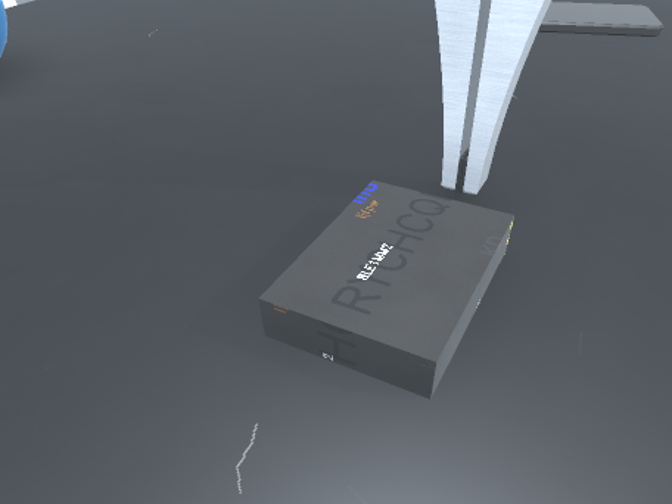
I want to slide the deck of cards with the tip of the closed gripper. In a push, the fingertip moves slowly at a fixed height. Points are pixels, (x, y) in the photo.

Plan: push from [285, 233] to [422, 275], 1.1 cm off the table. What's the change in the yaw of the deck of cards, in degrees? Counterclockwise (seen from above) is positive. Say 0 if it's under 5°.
0
